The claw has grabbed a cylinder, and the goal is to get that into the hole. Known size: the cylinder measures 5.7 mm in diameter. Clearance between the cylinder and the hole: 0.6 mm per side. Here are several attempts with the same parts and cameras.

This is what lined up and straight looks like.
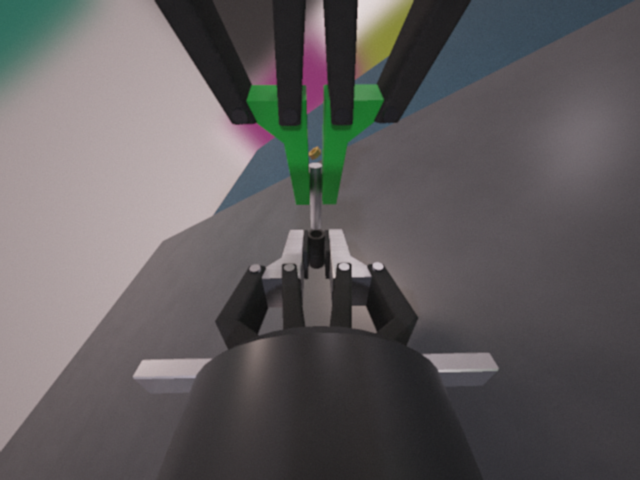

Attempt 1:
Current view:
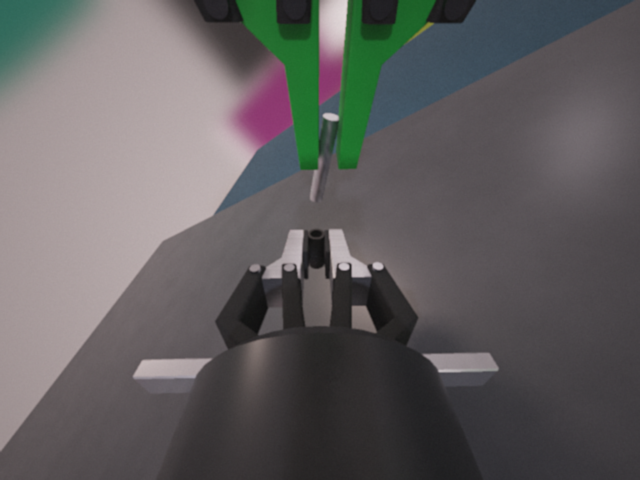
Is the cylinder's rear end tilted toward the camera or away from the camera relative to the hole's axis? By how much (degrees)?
toward, 9 degrees
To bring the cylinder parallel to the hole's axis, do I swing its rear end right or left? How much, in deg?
left, 9 degrees
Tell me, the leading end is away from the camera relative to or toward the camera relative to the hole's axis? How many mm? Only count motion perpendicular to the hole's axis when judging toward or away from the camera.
toward, 10.6 mm
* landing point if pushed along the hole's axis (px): (316, 246)
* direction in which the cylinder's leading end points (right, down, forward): [-0.16, 0.66, 0.74]

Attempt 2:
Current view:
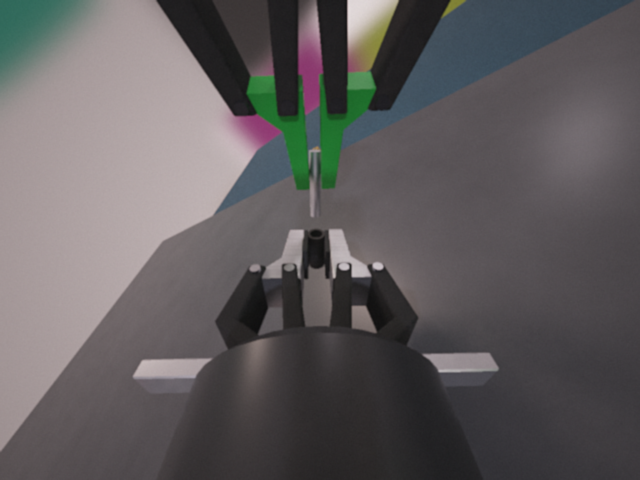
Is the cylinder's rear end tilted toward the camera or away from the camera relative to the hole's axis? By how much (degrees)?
away, 8 degrees
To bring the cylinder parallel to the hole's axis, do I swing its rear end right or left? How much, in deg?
0 degrees
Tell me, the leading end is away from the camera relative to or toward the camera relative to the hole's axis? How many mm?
away, 7.1 mm
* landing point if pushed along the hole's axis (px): (315, 226)
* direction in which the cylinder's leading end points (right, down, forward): [0.00, 0.85, 0.53]
